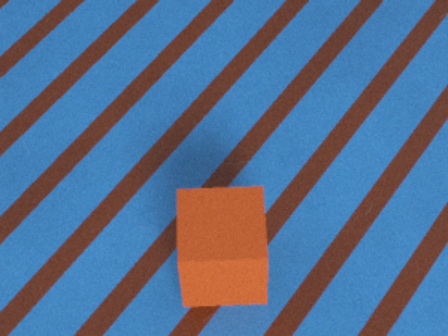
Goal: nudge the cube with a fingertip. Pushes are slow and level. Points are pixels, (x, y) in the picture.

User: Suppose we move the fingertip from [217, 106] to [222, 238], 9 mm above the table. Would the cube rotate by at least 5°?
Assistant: No
